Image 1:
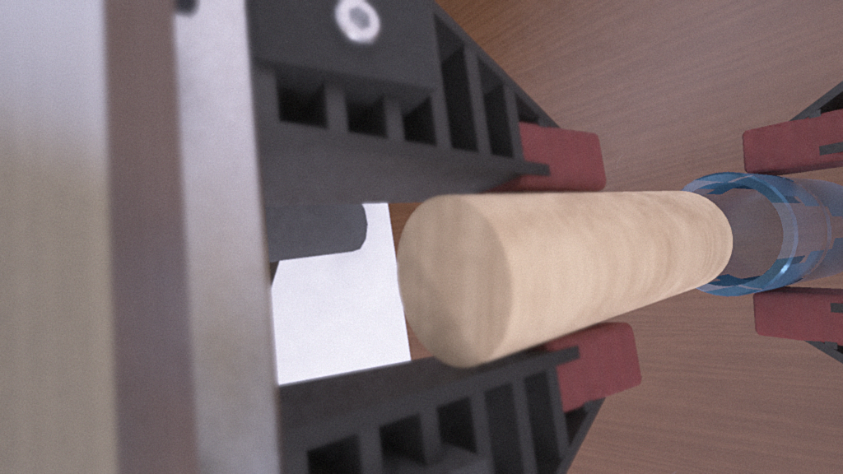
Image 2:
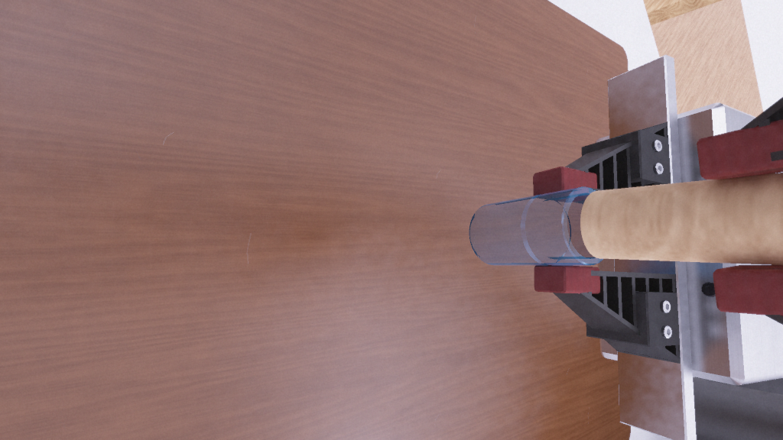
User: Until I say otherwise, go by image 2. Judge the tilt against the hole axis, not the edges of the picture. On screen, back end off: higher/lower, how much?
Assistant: Lower, 3°
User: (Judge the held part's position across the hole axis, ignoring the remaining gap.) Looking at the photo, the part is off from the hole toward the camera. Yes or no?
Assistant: Yes
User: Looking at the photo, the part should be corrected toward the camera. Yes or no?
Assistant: No
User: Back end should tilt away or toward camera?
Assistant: toward
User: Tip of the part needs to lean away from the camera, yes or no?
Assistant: Yes
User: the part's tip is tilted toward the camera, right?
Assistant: yes
